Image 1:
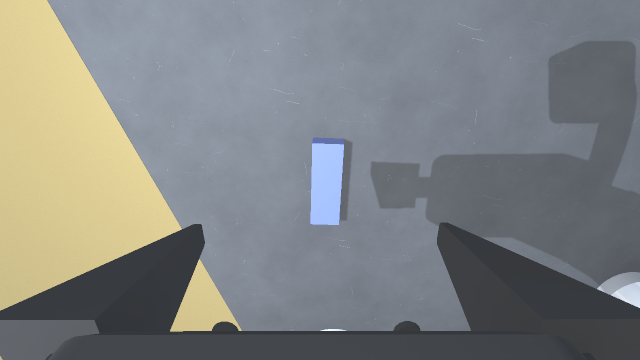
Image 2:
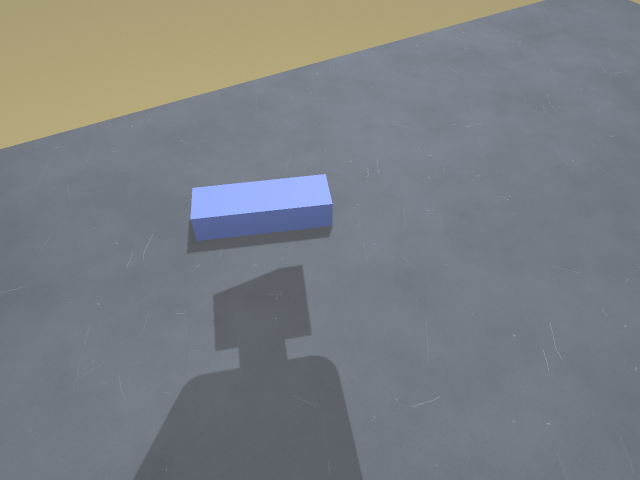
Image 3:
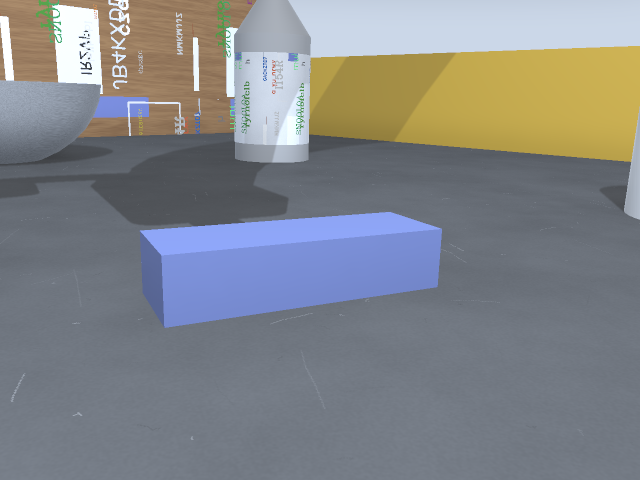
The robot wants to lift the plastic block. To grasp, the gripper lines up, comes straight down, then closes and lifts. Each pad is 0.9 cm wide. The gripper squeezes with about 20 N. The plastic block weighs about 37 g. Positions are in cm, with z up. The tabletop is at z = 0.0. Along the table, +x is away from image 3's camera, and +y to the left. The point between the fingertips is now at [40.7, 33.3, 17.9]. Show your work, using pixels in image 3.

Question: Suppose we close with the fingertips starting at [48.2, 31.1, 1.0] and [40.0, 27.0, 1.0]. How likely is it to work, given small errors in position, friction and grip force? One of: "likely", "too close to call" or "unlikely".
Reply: Open fingertips: [234, 223] and [363, 303]
Their height above the table: 1.0 cm
Way in: clear.
The fingers overlap it by 0.8 cm from their tips.
Width at the pads: 2.7 cm
Once gripped, the pads press on it head-on.
Weight: about 37 g
Center of mass: [296, 260], 0.2 cm horizontally from the middle of where it's gripped
The pads can hold that.
Answer: likely
